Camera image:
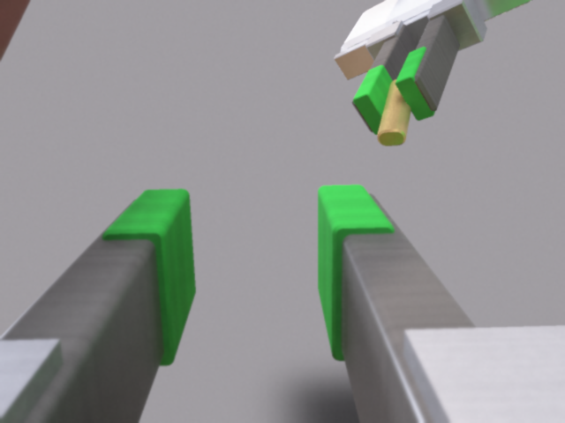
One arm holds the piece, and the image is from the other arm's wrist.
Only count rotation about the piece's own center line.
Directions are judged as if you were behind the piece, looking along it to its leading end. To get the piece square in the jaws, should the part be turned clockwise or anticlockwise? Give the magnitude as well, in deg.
Clockwise, 21°
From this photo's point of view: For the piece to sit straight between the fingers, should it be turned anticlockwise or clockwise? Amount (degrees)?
Anticlockwise, 21°
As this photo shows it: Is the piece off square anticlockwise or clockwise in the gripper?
Clockwise
